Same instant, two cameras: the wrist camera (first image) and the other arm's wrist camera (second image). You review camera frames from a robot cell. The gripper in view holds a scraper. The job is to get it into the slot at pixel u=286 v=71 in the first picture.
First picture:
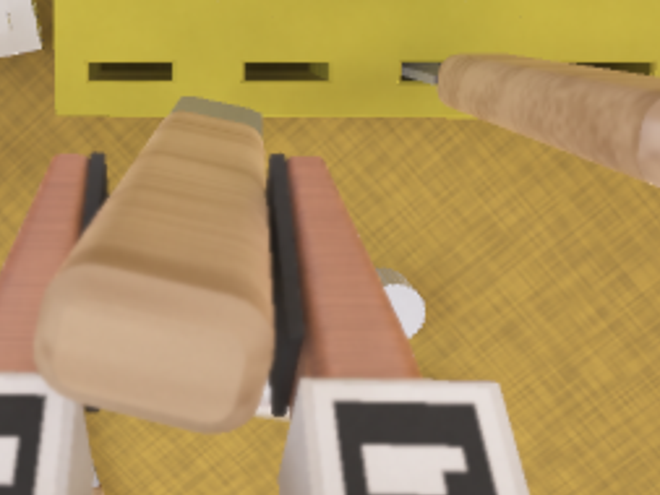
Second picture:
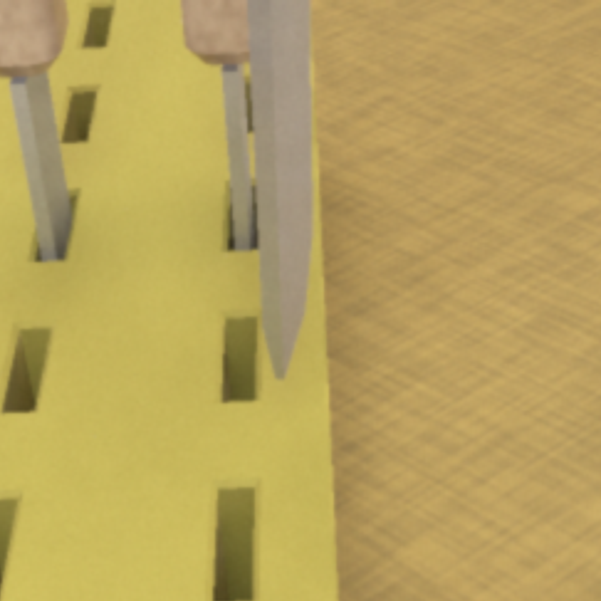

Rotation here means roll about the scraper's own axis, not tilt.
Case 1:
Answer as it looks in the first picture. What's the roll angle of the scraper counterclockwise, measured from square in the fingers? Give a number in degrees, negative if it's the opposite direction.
-11

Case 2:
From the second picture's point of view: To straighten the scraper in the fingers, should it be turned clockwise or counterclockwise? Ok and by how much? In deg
11 degrees counterclockwise
